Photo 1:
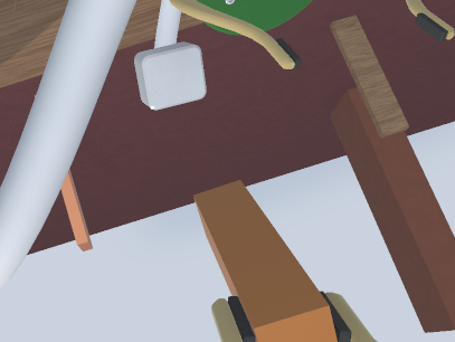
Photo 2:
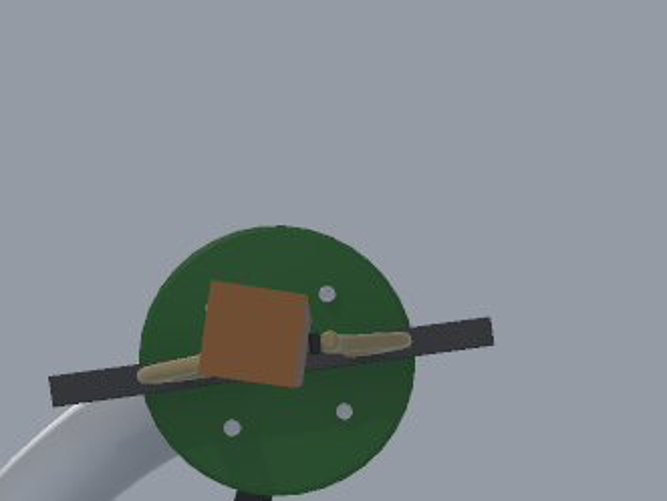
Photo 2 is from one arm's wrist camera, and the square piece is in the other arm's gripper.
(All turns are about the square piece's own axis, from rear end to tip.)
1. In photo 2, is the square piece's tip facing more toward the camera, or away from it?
toward
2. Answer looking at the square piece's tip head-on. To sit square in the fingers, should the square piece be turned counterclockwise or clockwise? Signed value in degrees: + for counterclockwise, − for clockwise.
16
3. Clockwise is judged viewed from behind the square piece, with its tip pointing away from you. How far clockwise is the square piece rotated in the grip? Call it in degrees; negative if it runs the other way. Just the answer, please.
-16
